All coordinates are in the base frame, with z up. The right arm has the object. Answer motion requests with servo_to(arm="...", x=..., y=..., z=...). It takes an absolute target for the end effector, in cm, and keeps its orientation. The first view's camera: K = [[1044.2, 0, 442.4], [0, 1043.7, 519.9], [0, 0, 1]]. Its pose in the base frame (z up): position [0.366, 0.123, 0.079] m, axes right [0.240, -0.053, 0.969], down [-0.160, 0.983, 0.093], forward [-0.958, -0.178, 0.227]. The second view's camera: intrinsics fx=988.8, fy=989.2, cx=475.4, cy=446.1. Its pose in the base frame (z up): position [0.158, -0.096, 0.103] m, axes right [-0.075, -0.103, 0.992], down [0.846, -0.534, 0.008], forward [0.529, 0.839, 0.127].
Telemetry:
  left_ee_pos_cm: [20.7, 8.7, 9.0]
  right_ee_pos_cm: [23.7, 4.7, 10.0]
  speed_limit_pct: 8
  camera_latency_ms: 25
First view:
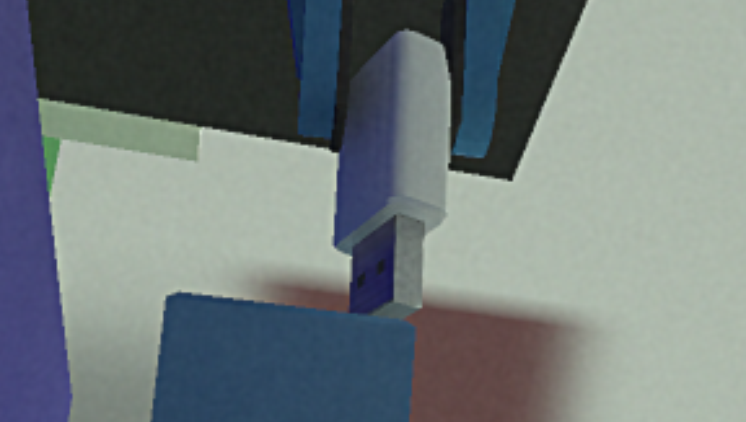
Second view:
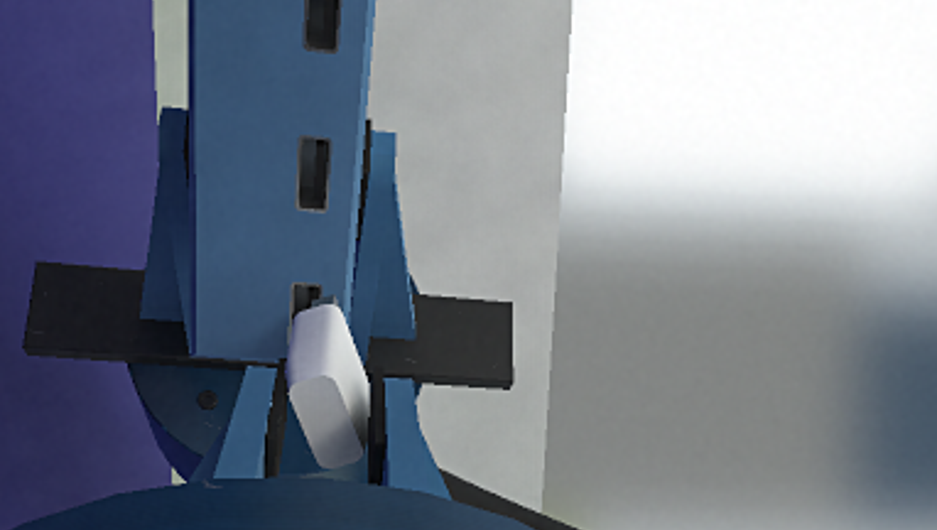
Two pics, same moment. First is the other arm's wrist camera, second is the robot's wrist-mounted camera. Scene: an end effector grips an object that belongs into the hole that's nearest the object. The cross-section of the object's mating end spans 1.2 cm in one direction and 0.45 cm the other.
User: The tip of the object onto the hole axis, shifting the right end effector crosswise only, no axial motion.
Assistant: servo_to(arm="right", x=23.7, y=4.7, z=9.5)
